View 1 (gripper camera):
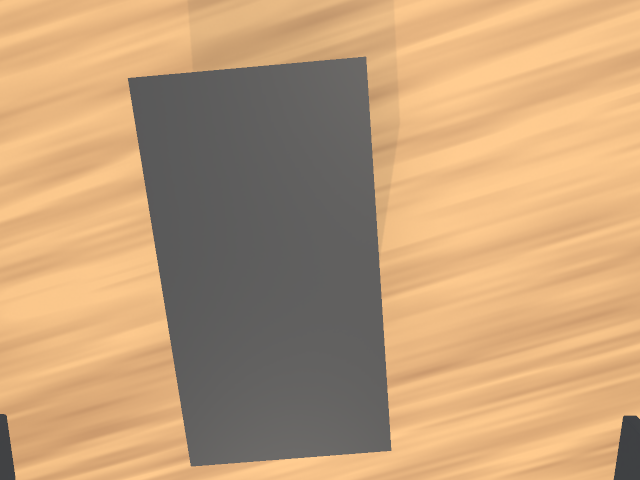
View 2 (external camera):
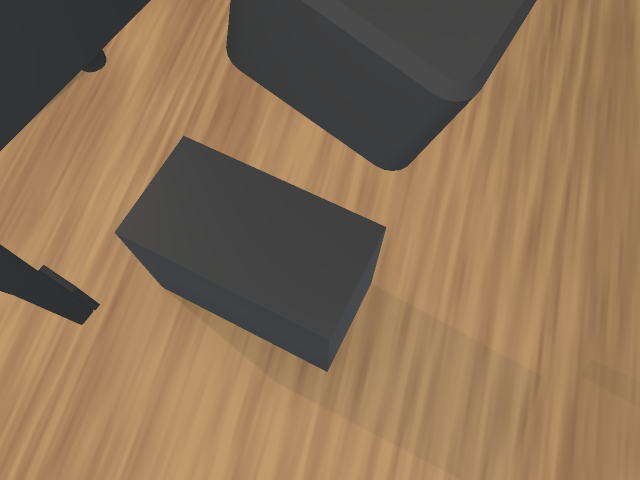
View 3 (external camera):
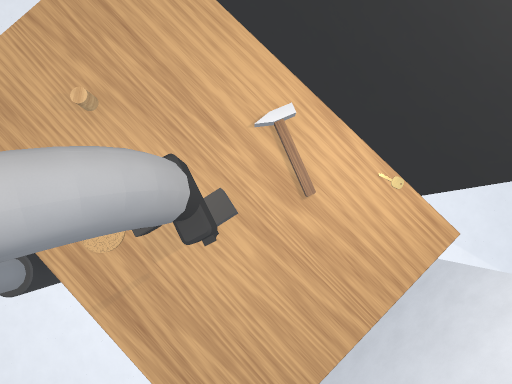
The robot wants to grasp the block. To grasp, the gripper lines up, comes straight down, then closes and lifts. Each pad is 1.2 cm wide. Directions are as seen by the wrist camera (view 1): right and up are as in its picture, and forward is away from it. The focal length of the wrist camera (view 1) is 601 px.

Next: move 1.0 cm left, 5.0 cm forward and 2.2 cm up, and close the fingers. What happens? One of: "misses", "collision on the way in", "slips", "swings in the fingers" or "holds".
misses

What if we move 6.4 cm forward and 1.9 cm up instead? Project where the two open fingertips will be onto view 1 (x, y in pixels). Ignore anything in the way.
(135, 293) and (498, 294)
